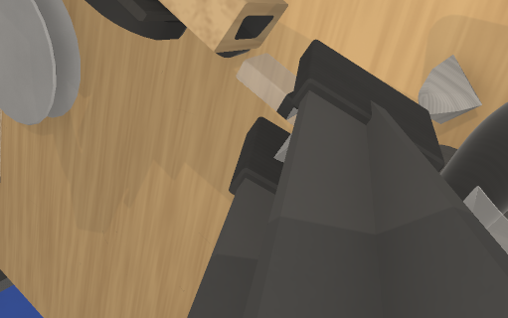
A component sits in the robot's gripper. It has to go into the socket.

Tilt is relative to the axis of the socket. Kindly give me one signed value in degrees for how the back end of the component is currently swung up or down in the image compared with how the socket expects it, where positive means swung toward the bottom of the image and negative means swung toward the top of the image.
-3°

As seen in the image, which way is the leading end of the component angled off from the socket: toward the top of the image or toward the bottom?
bottom

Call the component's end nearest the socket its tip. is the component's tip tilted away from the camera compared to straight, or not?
no

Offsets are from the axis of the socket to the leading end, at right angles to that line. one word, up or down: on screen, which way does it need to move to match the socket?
up

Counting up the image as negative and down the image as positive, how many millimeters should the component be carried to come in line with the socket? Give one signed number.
-5.7 mm

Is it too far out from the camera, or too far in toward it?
Too far out from the camera, 5.5 mm.
